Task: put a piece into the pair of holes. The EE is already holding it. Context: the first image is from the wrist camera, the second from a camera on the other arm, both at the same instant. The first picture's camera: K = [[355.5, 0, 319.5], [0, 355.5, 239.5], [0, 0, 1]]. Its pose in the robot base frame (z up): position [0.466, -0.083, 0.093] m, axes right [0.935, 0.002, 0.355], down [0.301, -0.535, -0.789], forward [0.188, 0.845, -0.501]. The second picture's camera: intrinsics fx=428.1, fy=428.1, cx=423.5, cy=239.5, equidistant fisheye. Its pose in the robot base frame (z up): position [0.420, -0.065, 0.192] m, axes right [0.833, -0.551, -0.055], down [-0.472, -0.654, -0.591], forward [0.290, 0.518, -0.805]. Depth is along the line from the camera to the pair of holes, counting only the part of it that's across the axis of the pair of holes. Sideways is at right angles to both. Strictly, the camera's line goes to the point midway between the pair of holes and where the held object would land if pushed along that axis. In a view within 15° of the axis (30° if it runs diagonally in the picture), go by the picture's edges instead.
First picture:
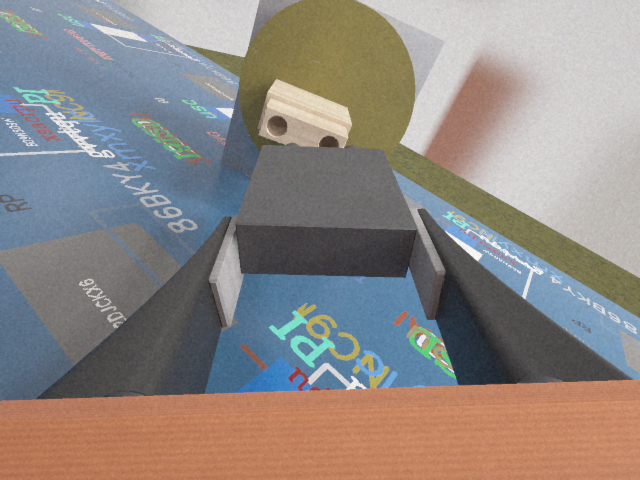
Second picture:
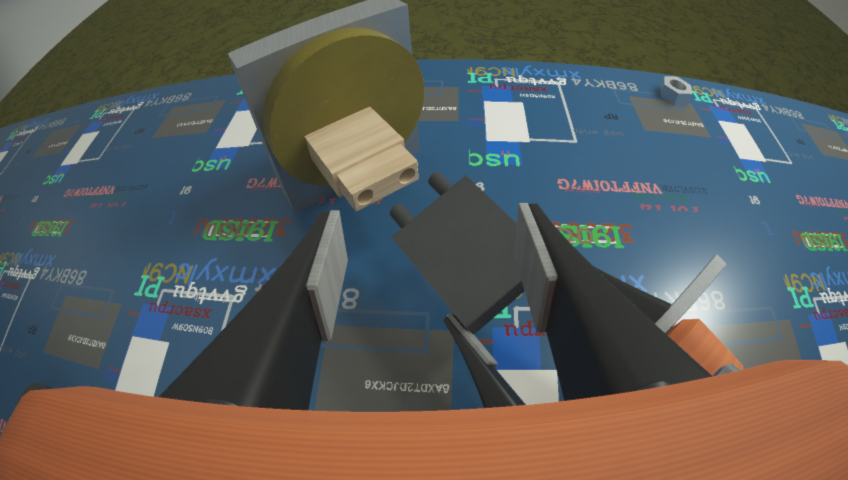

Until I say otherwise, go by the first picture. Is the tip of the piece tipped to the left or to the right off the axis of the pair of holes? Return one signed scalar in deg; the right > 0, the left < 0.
-0.9

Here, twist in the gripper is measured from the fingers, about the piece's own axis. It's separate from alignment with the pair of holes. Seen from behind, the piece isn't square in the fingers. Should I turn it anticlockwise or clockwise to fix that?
anticlockwise

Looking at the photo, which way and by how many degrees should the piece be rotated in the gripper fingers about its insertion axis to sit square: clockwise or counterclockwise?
counterclockwise, 4.7°

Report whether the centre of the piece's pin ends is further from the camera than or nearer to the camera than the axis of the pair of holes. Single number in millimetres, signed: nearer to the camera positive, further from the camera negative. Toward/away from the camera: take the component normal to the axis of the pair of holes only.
-2.2

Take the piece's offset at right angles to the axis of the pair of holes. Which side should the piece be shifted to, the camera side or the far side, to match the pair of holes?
The camera side, 2.2 mm.

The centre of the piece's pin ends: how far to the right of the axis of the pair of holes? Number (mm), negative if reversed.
7.6

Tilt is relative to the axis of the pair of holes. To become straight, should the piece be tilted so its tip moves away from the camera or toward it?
It should be tilted so its tip moves away from the camera.

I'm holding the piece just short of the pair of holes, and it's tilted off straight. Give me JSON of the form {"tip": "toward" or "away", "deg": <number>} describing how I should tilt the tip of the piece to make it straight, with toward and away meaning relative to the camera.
{"tip": "away", "deg": 2.0}

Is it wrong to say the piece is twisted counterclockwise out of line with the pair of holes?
No
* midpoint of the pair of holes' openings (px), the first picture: [303, 136]
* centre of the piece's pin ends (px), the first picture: [321, 152]
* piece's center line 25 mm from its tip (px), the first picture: [322, 180]
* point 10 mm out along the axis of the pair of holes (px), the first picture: [302, 144]
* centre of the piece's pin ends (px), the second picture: [415, 193]
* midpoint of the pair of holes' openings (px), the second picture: [386, 186]
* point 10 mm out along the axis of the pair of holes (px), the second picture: [398, 199]
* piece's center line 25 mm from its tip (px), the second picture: [448, 229]
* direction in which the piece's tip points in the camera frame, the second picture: [-0.57, -0.66, 0.49]
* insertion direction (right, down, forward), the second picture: [-0.55, -0.65, 0.52]
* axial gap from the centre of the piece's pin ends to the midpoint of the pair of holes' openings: 11.5 mm
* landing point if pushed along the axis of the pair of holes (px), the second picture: [401, 178]
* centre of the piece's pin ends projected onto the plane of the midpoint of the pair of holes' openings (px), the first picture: [321, 143]
